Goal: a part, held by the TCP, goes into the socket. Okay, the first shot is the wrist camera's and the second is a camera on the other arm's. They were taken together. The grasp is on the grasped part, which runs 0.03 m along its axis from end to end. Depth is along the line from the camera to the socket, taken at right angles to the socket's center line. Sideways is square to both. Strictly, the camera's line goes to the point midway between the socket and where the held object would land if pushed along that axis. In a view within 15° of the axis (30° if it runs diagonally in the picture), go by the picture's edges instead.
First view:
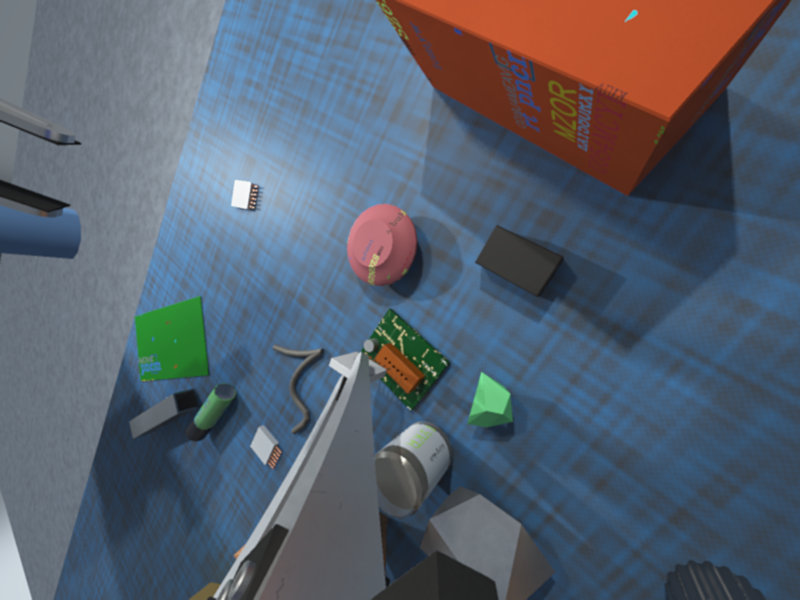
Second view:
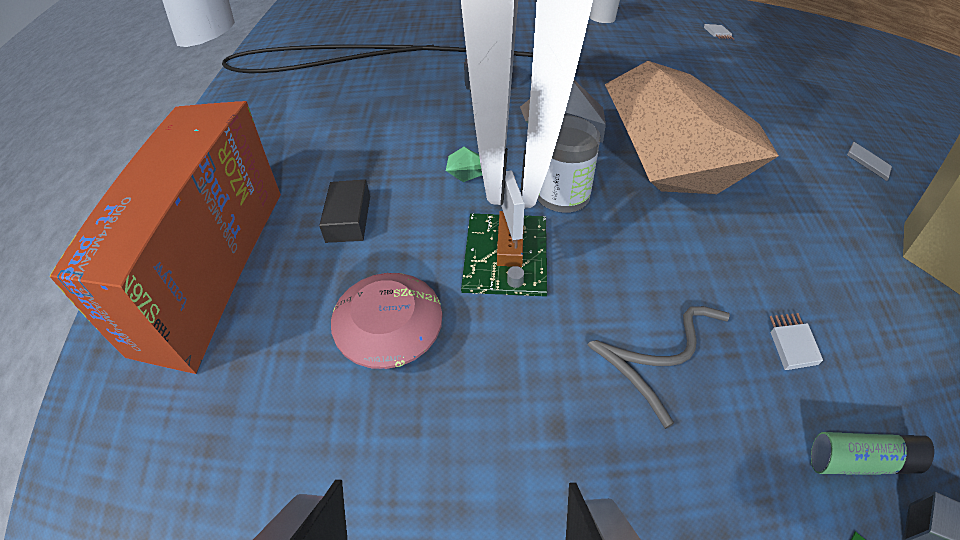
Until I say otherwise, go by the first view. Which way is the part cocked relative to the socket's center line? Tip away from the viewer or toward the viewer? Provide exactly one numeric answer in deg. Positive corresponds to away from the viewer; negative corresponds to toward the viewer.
0
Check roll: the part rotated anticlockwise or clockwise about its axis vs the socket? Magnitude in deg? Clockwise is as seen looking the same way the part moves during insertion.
15 degrees anticlockwise
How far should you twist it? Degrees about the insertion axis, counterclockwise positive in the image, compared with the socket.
-15
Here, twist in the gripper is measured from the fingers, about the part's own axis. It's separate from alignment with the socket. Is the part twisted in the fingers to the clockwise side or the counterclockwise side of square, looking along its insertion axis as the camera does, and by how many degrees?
the counterclockwise side, 20 degrees
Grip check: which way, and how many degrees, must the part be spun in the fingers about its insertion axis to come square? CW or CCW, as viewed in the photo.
CW 20°
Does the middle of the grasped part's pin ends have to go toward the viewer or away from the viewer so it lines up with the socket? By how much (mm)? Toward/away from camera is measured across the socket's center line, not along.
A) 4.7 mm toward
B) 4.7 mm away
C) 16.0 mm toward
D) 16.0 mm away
A
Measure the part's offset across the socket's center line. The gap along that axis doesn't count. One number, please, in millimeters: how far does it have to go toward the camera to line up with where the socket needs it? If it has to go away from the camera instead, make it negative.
+4.7 mm
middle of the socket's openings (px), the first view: [395, 369]
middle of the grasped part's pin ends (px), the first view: [377, 361]
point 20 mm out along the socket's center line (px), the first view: [377, 376]
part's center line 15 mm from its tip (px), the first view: [362, 366]
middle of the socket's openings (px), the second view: [510, 232]
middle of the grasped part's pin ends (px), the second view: [511, 234]
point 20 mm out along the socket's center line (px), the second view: [511, 202]
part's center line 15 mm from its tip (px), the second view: [512, 211]
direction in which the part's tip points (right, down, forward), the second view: [0.02, 0.63, 0.78]
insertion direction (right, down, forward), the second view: [0.02, 0.63, 0.78]
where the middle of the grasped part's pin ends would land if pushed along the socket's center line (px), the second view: [510, 245]
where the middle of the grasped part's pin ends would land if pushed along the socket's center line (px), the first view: [385, 359]
